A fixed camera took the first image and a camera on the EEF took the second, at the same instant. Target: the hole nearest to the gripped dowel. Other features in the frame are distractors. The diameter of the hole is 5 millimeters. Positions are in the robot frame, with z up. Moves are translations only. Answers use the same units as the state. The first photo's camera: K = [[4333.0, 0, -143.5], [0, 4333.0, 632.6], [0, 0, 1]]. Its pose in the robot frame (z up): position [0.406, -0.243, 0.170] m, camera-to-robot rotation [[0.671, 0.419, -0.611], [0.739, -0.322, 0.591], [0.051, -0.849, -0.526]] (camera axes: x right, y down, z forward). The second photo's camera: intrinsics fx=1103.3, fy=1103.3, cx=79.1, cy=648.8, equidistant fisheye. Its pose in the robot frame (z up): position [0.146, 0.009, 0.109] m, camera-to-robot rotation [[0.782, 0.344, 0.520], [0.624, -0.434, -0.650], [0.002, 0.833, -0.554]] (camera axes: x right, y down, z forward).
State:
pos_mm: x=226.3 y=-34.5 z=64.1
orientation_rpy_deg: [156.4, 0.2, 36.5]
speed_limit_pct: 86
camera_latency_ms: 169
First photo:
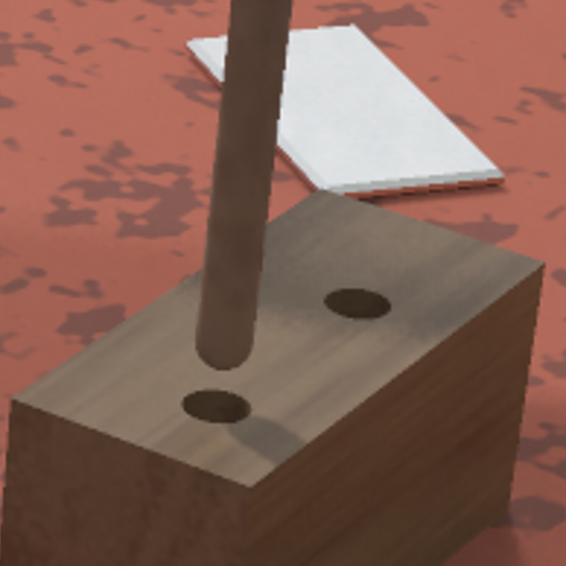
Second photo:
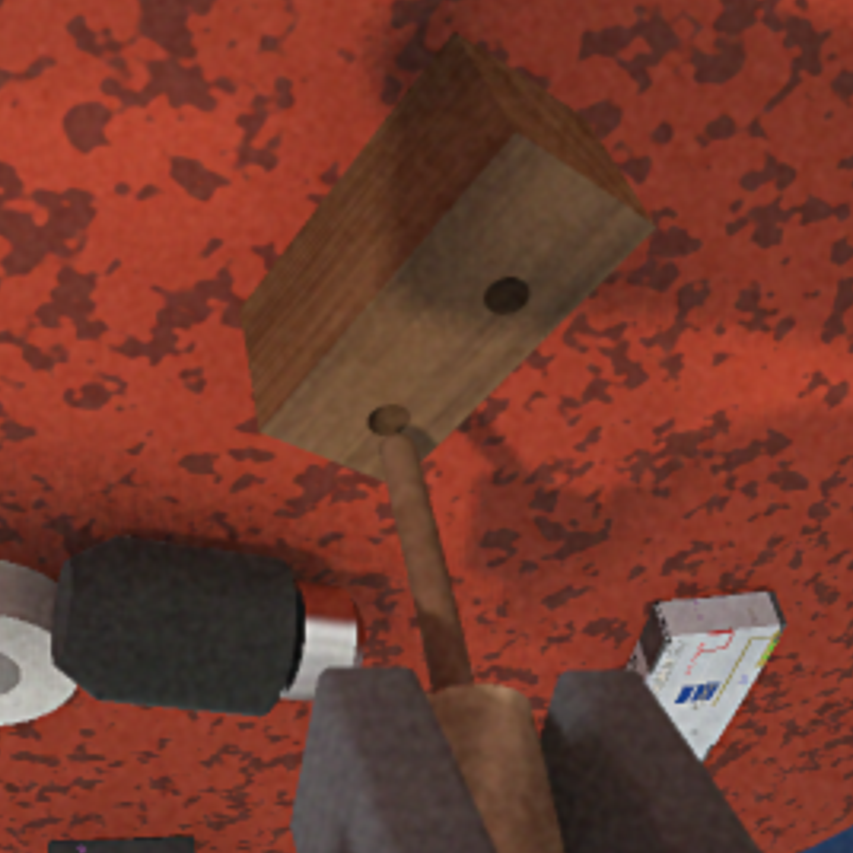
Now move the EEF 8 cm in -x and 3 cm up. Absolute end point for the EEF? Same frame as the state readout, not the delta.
x=146.3 y=-34.5 z=94.1
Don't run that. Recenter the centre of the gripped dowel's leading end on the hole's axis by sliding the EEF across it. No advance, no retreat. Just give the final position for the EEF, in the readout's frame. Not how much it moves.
x=226.5 y=-34.7 z=64.1
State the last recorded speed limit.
86%
